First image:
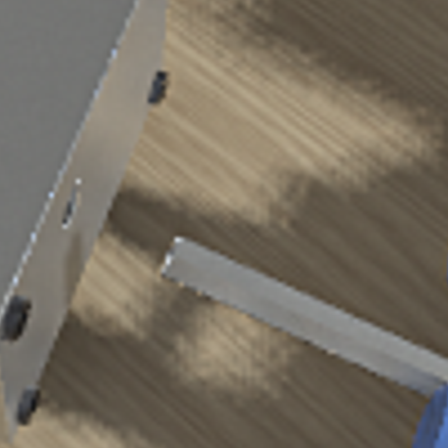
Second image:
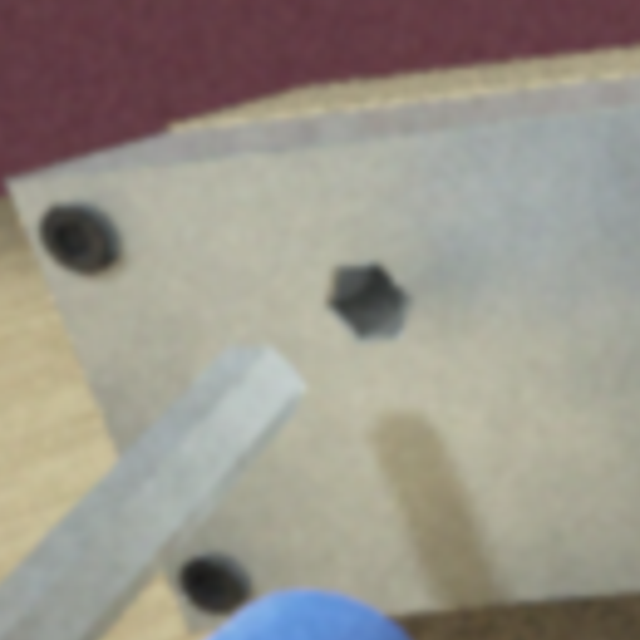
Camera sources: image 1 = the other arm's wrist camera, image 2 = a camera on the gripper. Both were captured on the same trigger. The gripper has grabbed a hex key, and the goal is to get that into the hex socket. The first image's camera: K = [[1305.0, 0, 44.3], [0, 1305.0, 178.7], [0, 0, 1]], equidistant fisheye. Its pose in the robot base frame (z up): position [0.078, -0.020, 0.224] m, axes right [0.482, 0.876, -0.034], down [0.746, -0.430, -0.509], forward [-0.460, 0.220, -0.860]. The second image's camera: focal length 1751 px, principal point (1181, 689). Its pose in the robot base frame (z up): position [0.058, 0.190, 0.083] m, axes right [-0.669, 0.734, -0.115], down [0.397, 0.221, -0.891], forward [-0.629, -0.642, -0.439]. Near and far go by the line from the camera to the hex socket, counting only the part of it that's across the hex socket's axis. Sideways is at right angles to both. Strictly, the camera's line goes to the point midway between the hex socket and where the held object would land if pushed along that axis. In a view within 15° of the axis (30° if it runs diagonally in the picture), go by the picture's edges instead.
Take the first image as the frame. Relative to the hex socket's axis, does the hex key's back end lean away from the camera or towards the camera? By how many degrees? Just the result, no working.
10° away
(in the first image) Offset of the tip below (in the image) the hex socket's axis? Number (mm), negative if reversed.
2.8
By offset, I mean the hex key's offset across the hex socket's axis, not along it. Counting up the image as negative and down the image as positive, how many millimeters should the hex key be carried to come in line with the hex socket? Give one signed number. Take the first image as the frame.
-2.8 mm
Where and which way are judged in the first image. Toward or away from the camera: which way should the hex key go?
Toward the camera
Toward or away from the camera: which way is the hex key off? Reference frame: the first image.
Away from the camera
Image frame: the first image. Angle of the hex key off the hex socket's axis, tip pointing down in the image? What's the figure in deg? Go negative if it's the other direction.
-7
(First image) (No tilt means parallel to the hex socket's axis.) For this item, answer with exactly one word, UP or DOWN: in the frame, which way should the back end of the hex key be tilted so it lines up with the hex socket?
UP
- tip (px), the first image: (168, 255)
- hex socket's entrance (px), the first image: (72, 204)
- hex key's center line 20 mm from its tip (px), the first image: (288, 310)
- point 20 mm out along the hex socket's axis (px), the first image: (198, 245)
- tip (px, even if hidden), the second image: (264, 377)
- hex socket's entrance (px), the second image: (368, 303)
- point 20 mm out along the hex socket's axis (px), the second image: (256, 364)
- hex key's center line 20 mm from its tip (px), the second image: (145, 508)
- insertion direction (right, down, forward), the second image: [0.04, -0.45, 0.89]
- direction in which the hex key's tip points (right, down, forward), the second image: [0.04, -0.63, 0.78]
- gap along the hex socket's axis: 16.1 mm
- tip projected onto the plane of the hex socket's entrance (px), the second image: (353, 327)
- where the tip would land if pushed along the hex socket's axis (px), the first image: (67, 222)
